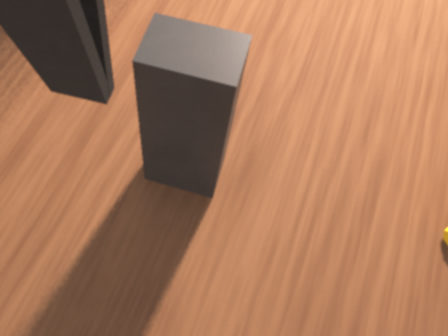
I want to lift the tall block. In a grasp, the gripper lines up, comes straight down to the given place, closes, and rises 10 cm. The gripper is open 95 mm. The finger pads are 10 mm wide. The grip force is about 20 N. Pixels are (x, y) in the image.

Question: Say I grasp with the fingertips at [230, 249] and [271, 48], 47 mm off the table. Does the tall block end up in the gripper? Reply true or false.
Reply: false
